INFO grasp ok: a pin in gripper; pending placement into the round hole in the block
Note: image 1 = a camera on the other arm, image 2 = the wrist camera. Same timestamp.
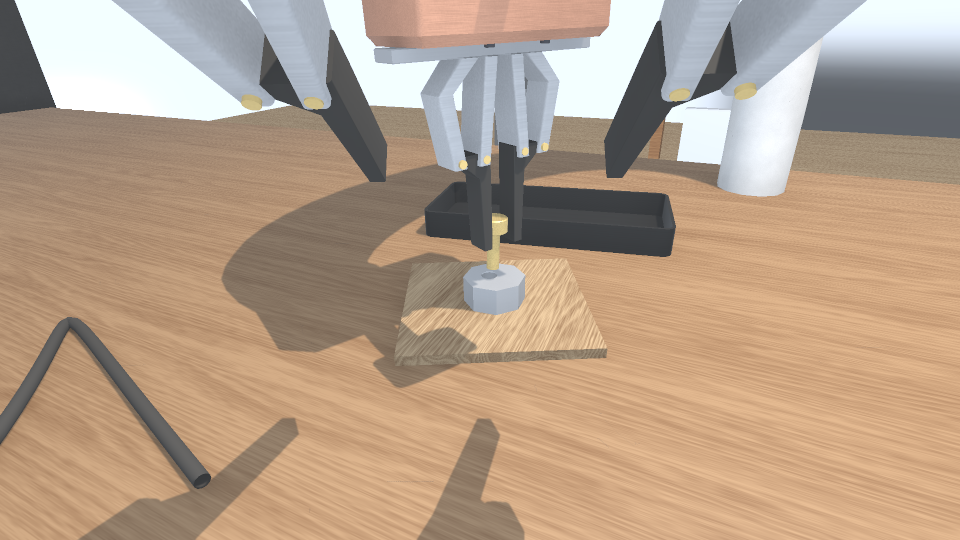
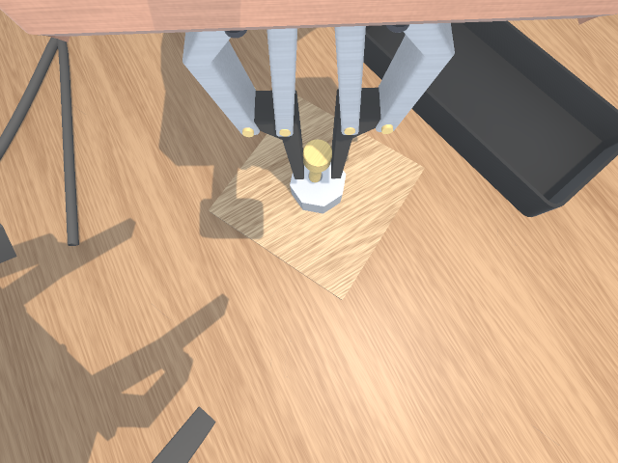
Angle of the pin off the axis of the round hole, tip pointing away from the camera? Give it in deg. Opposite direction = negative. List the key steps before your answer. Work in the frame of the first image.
If it were straight, the pin would be seen about 64° from end-on
It's seen about 66° from end-on
Its back end leans 66 - 64 = 2° away from the camera, so its tip points towards the camera
Answer: -2
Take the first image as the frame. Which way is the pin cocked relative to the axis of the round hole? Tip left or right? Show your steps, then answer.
Tip at (492, 267)
30 mm back along its center line: (494, 221)
If it were straight, that would be at (492, 222)
The difference has a component of 1.8 px right
At about 1.68 px/mm, that's 1.8 / 1.68 = 1.1 mm
Its back end leans asin(1.1 / 30) = 2° that way, so its tip points left
Answer: left
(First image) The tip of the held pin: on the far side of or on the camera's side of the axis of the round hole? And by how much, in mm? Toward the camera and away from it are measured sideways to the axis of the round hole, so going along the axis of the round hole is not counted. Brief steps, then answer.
The first image: tip at (492, 267), round hole at (489, 275)
The second image: tip at (314, 177), round hole at (315, 175)
Let g be the gap along the axis, d the offset away from the first image's camera, and s the offset to the right in the first image
s ≈ 2.2 mm
In the first image it looks 4.7 mm out along the axis: 0.89 g + 0.45 d = 4.7
In the second image it looks -0.3 mm across the axis (right is positive): 0.58 d + 0.81 s = -0.3
Solving: g = 7.1 mm, d = -3.6 mm
Answer: 3.6 mm to the camera's side
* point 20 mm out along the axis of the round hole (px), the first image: (488, 246)
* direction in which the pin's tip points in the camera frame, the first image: [-0.02, 0.90, 0.43]
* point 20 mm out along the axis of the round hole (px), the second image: (315, 162)
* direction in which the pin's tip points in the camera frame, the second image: [-0.03, 0.22, 0.97]
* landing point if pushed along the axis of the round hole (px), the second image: (314, 181)
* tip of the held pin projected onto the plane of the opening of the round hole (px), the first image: (492, 277)
